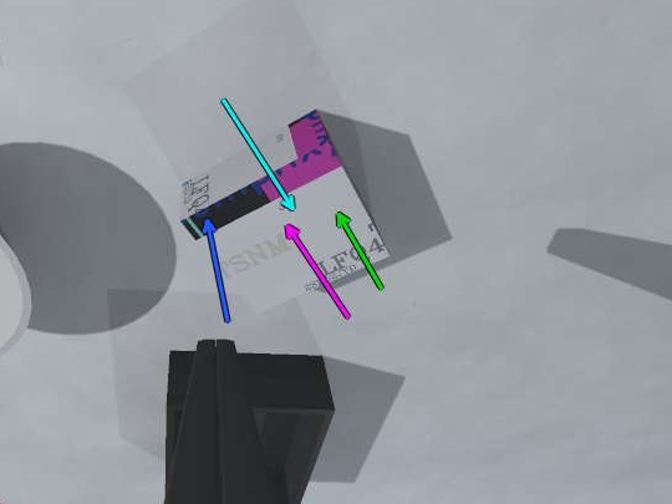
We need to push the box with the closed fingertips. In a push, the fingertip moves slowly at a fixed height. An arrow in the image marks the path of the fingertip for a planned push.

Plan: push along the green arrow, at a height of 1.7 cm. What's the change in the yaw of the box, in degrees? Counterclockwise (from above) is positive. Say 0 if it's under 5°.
28
